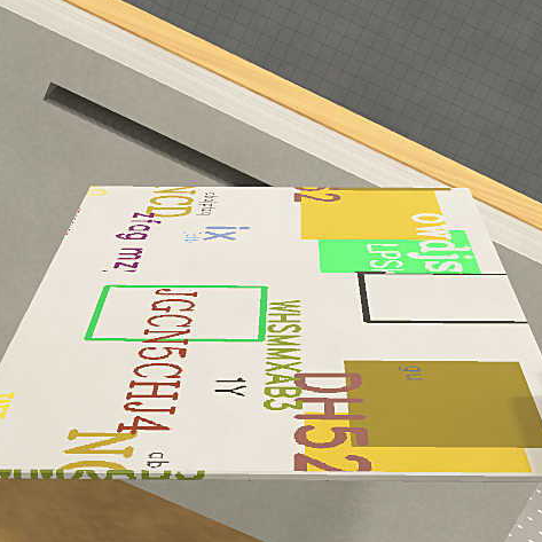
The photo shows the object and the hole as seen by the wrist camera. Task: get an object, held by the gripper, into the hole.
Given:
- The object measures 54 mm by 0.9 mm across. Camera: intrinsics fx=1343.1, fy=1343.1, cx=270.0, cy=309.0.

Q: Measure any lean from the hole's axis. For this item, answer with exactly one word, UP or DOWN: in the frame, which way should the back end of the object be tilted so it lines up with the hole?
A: UP
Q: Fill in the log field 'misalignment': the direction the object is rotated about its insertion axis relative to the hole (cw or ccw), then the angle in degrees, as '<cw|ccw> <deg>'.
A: ccw 26
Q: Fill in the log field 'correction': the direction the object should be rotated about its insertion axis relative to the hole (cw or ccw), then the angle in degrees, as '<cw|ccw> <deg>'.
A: cw 26
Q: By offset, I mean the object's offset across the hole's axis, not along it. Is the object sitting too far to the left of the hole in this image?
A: No
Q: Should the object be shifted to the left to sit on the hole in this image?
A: Yes
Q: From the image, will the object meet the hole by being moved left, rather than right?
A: Yes
